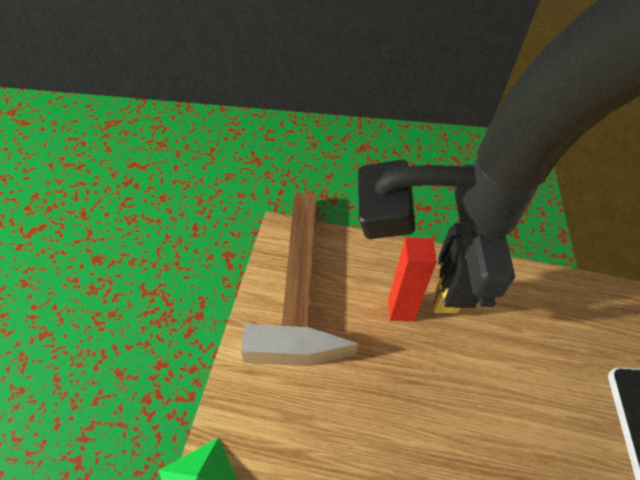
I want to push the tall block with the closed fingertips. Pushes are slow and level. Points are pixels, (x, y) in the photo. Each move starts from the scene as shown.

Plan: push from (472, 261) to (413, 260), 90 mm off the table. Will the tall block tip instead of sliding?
Yes.

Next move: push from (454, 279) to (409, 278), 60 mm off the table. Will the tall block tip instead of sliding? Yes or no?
Yes
